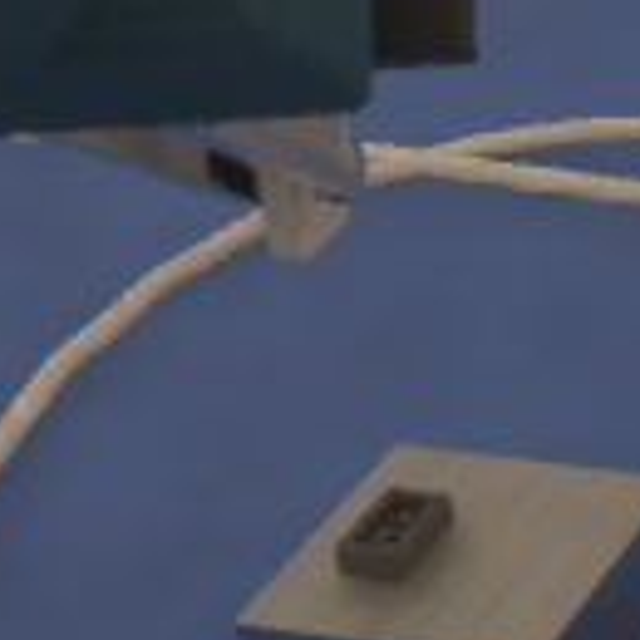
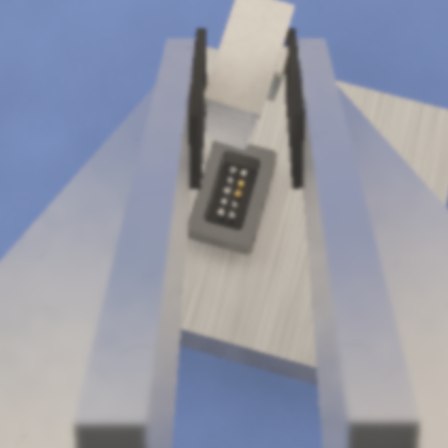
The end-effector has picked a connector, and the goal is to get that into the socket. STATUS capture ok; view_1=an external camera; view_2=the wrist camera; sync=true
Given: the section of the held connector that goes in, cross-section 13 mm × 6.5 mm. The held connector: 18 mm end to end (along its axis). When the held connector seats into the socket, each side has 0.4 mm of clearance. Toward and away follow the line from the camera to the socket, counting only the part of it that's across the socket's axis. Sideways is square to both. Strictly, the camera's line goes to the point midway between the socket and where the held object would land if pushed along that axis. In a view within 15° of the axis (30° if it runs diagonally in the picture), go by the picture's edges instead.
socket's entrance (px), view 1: (391, 520)
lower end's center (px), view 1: (310, 237)
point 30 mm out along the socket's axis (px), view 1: (352, 365)
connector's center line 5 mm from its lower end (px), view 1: (304, 209)
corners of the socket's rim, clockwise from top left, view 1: (393, 494), (431, 499), (390, 546), (350, 541)
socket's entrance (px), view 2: (232, 189)
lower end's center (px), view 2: (236, 98)
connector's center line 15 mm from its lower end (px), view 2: (247, 58)
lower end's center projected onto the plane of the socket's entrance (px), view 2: (233, 214)
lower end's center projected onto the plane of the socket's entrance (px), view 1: (386, 536)
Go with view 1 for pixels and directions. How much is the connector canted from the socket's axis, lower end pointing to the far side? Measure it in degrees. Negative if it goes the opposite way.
5
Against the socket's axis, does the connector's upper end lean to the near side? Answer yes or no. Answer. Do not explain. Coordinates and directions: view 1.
yes
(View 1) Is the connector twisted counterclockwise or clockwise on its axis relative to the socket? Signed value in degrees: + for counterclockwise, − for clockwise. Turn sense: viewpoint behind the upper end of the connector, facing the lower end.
-1
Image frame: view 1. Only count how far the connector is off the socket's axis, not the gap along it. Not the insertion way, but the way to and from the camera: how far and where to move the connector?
4.3 mm farther from the camera
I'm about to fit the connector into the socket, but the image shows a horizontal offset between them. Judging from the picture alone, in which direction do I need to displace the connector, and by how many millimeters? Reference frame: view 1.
Right, 1.4 mm.
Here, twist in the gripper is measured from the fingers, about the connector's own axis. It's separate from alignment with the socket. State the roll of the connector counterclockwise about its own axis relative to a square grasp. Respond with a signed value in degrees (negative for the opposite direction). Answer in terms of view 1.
-17
